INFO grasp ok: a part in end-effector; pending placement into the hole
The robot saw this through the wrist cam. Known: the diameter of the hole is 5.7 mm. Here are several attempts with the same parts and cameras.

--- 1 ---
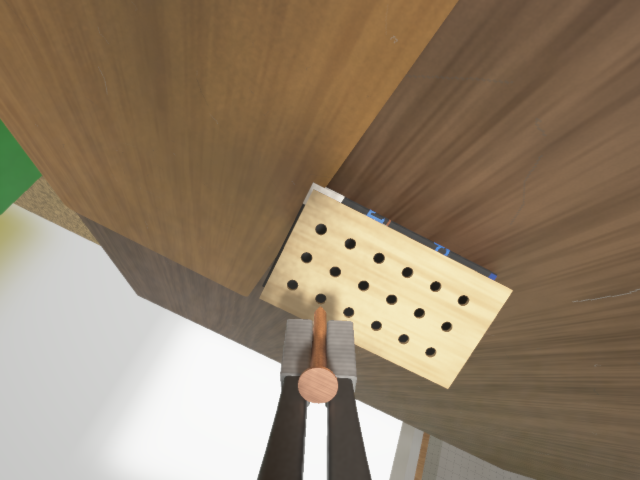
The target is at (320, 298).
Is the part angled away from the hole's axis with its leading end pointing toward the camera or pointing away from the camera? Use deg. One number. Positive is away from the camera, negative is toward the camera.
0
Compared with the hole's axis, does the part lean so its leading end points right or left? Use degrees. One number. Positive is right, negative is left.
0
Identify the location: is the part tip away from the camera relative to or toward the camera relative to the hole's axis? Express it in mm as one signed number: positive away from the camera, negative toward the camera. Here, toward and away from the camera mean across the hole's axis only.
0.0
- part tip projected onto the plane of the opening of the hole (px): (320, 298)
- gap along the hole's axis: 10.1 mm

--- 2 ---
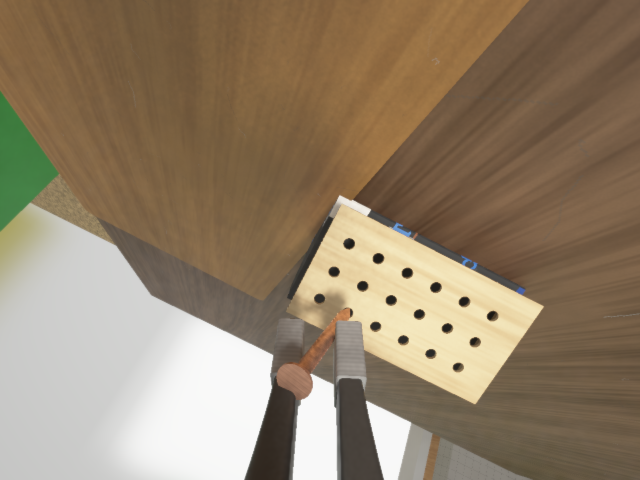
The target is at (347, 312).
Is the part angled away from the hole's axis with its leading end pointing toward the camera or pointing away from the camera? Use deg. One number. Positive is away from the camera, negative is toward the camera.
2
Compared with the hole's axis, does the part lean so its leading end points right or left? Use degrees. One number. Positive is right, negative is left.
19
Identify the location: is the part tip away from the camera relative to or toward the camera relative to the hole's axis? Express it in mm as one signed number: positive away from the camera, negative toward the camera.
-6.6
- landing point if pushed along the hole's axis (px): (348, 300)
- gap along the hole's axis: 10.4 mm

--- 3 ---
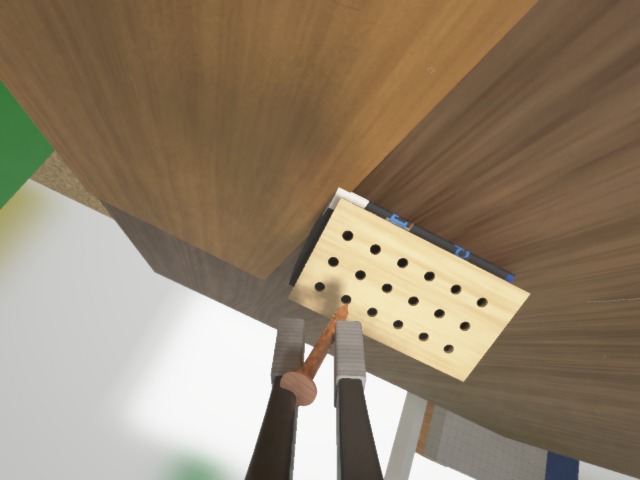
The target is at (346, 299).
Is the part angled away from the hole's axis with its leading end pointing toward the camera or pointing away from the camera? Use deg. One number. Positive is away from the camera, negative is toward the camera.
2
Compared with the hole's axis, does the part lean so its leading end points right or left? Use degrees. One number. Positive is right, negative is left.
17
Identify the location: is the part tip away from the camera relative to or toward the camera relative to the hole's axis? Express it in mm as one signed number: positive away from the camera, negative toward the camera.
-7.8
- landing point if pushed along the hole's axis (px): (345, 286)
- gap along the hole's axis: 20.9 mm

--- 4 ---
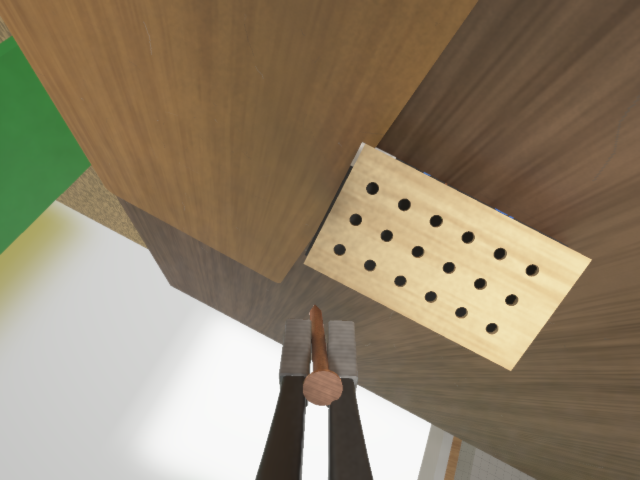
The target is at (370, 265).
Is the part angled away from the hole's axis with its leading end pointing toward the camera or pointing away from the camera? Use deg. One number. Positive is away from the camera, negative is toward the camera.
-1
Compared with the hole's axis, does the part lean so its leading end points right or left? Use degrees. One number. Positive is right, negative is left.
-9
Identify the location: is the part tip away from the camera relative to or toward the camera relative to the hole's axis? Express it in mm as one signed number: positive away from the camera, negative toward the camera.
20.6
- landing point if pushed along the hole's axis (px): (315, 302)
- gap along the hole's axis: 3.5 mm

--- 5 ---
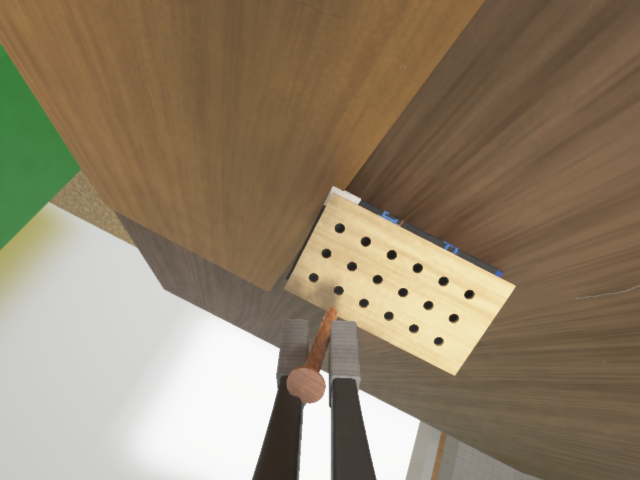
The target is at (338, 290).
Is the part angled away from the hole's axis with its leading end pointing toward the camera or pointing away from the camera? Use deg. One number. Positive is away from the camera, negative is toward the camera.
-1
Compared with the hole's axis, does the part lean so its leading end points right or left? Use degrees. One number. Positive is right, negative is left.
7
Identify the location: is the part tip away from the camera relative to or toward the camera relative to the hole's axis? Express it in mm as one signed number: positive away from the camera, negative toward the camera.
-3.0
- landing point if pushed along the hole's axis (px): (335, 285)
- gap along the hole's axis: 29.9 mm

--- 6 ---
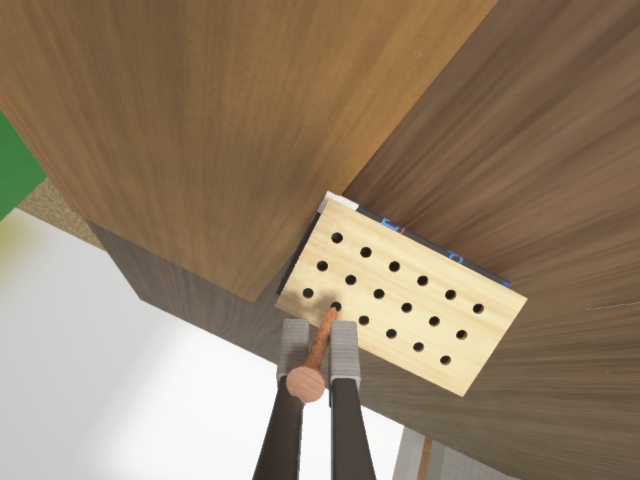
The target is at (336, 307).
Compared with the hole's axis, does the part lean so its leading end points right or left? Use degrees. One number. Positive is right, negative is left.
10
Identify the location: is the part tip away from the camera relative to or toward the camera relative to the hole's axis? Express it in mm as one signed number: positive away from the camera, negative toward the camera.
-4.1
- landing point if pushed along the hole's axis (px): (333, 299)
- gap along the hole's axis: 10.6 mm

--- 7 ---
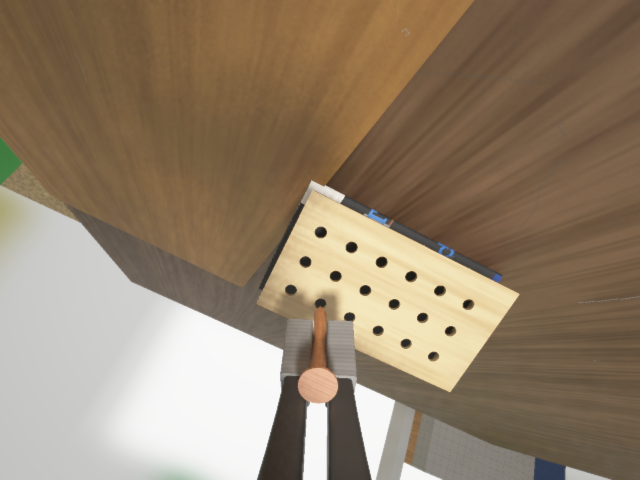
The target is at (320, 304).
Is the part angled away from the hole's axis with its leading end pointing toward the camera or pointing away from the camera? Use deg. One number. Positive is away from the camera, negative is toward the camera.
3
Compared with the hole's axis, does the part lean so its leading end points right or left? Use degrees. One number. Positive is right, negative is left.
1
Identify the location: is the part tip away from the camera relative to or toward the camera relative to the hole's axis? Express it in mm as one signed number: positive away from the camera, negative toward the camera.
0.0
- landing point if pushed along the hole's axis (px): (320, 304)
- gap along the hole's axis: 3.1 mm

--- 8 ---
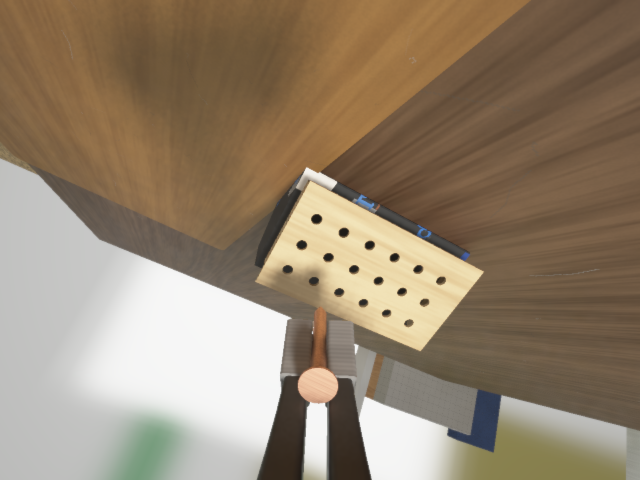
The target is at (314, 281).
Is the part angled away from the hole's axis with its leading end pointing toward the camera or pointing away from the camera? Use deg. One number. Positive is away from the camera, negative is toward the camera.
12
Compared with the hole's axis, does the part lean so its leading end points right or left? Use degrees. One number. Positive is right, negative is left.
4
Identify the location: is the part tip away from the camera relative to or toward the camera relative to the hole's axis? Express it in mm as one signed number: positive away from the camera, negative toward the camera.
0.2
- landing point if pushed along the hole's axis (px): (316, 281)
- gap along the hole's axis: 23.5 mm
